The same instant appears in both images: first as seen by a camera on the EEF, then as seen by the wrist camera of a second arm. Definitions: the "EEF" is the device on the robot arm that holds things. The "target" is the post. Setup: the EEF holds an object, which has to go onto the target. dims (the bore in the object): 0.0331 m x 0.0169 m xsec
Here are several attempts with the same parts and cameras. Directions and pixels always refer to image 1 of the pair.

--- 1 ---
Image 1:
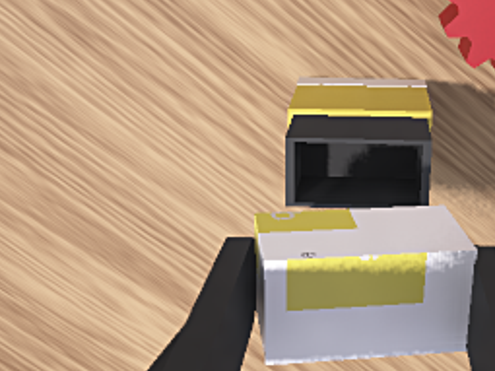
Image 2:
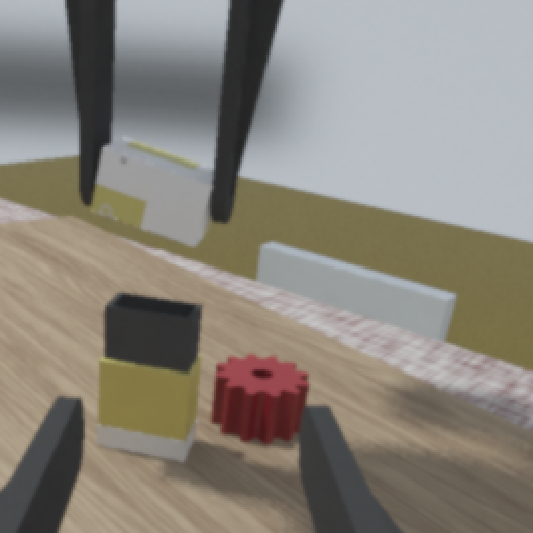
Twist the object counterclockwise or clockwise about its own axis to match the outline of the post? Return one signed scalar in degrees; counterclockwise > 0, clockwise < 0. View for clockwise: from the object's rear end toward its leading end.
0

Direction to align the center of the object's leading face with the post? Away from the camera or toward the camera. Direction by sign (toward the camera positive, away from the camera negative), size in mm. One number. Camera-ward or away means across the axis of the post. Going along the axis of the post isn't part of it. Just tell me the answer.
6.4

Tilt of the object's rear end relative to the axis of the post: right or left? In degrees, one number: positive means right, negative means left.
12

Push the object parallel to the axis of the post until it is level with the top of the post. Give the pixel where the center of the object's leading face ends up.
[352, 201]

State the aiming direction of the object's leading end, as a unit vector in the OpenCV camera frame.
[-0.16, -0.43, 0.89]

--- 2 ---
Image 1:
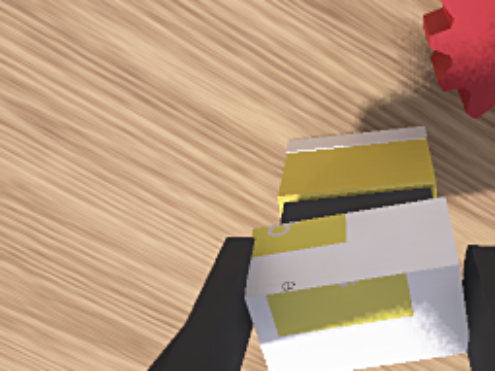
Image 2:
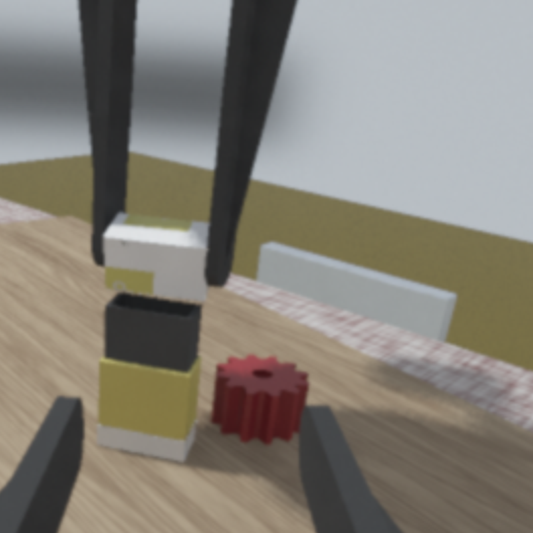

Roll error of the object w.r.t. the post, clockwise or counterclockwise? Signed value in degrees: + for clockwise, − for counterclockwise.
-4

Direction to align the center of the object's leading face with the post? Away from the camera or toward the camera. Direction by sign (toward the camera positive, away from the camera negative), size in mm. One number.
-7.1

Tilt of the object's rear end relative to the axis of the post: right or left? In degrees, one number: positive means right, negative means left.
2

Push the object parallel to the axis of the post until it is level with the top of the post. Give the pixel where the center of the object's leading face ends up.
[357, 240]

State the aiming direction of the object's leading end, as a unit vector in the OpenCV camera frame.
[-0.01, -0.60, 0.80]

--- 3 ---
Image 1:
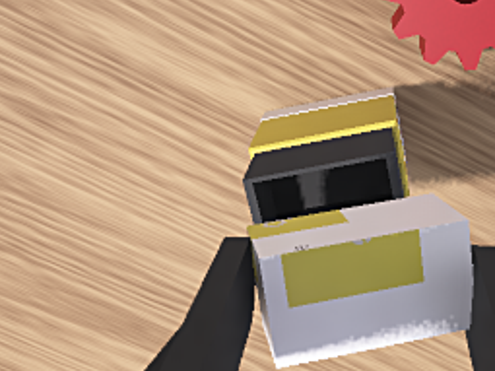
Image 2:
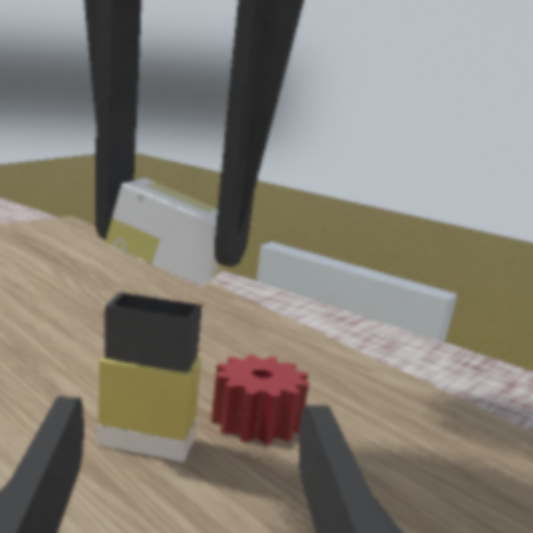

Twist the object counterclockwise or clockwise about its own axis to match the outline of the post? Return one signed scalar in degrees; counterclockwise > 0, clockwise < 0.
5

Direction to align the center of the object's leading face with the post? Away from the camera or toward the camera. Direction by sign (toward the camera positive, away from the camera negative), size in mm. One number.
4.4

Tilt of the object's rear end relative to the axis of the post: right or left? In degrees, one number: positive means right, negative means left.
13

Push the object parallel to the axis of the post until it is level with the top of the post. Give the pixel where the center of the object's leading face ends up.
[349, 224]

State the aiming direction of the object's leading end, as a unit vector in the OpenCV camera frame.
[-0.20, -0.29, 0.94]

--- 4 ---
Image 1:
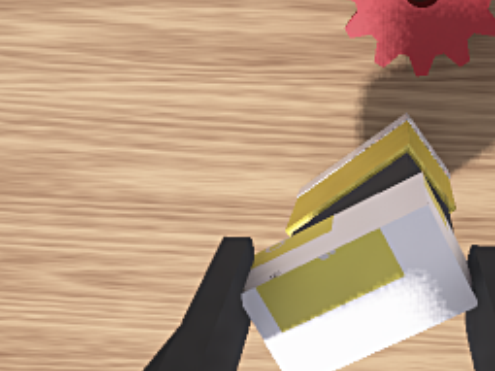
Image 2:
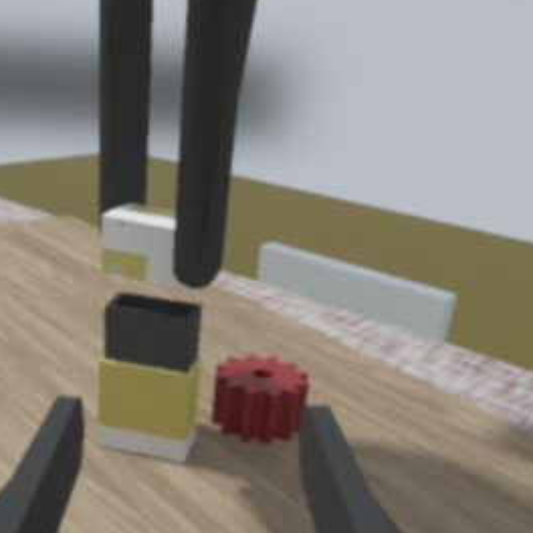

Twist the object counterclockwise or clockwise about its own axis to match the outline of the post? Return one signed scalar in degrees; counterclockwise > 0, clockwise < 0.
9

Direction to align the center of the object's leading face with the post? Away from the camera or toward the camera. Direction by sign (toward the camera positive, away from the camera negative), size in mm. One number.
-2.3

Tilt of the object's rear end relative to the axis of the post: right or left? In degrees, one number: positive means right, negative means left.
1

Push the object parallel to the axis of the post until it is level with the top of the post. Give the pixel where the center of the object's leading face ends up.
[362, 240]

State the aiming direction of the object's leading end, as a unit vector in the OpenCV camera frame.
[0.05, -0.35, 0.94]

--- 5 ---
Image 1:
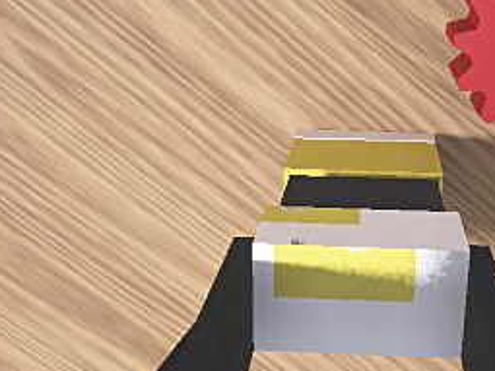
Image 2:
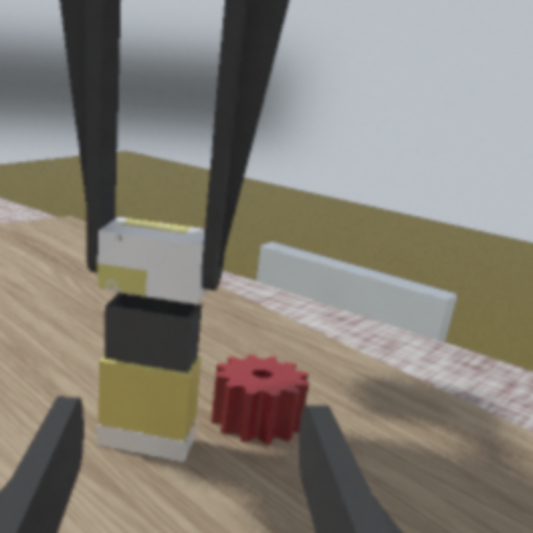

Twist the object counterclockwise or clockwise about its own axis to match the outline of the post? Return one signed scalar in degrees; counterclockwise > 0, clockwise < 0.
0

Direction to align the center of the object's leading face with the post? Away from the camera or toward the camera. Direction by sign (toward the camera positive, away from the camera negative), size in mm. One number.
0.0

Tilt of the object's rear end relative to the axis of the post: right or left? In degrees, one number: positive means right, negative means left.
0

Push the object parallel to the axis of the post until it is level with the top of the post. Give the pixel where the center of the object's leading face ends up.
[360, 245]

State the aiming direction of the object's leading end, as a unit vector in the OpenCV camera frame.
[0.04, -0.36, 0.93]
